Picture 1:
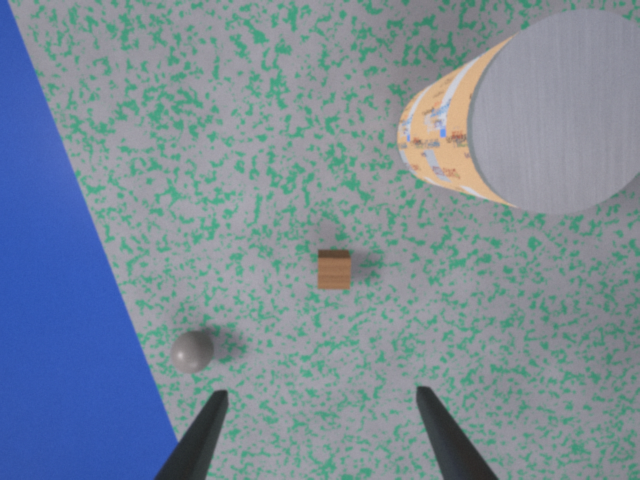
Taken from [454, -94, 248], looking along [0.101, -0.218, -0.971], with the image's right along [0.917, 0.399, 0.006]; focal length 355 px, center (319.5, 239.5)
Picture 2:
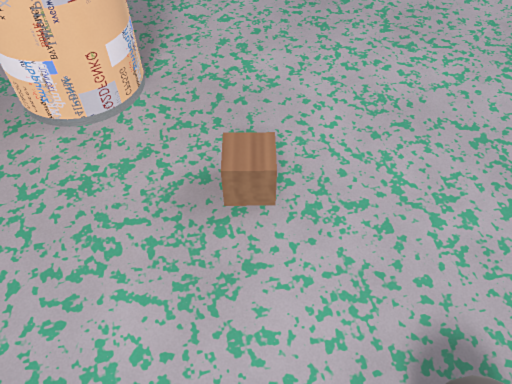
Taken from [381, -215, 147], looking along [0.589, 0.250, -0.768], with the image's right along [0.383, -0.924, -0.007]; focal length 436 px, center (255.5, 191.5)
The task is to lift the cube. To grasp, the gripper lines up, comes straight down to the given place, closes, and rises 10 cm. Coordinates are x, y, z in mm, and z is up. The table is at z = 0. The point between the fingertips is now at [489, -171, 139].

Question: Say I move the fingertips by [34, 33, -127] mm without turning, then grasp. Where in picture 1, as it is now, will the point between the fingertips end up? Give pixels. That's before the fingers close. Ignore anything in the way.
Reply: [383, 252]

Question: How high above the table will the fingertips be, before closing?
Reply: 12 mm

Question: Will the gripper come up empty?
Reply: Yes

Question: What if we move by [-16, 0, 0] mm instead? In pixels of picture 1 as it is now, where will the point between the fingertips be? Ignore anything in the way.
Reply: [280, 380]

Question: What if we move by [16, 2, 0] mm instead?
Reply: [366, 406]

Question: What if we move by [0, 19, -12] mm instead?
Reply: [341, 335]

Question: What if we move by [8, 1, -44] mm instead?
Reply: [337, 338]

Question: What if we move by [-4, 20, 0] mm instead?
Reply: [334, 344]

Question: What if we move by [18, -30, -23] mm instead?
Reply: [331, 429]
